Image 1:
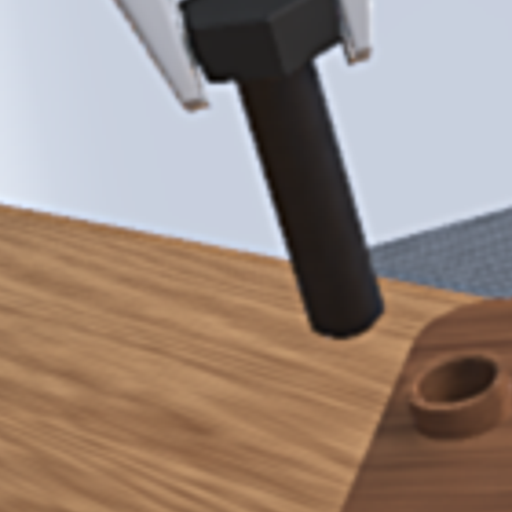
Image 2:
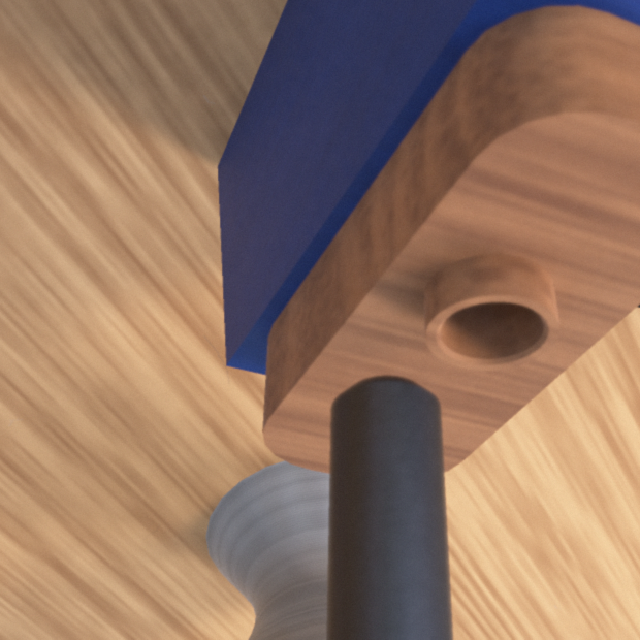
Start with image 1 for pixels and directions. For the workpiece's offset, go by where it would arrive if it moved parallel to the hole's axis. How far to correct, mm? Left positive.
-14.0 mm
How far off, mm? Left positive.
14.0 mm
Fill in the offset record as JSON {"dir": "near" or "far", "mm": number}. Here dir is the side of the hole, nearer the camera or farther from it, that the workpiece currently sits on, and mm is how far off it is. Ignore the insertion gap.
{"dir": "far", "mm": 5.2}
